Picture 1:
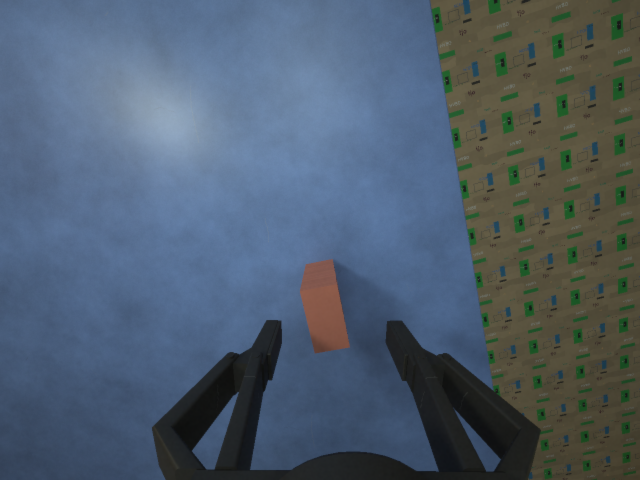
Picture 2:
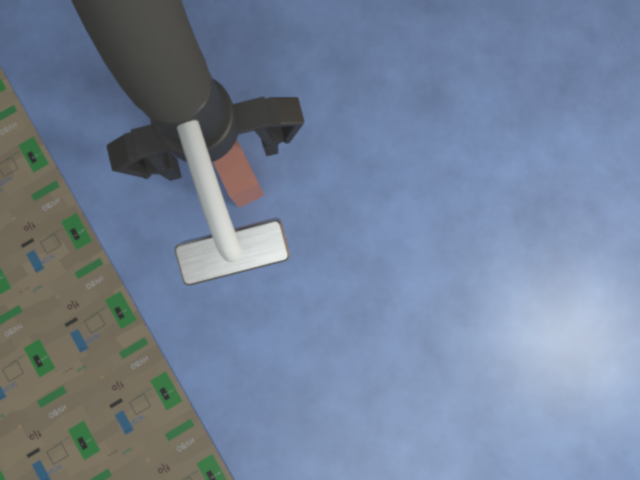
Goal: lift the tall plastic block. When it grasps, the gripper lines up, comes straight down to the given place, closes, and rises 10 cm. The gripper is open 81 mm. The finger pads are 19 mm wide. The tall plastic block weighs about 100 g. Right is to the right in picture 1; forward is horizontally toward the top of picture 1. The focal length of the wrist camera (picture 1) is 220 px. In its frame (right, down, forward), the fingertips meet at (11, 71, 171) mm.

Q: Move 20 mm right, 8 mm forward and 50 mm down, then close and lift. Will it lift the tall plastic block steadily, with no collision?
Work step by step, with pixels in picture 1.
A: Open fingertips: (311, 293) and (392, 293)
Their height above the table: 23 mm
Way in: a finger hits the tall plastic block at (307, 307).
Answer: No

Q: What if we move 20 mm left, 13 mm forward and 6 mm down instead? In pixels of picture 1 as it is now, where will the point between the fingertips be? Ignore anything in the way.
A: (308, 312)

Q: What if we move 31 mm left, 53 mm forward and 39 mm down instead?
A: (298, 252)

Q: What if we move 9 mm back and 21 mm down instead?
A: (332, 325)

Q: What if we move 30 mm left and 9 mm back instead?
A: (296, 341)

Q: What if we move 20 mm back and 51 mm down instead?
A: (330, 318)

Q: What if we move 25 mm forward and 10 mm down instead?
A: (333, 295)

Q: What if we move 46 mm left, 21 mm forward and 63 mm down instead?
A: (286, 276)
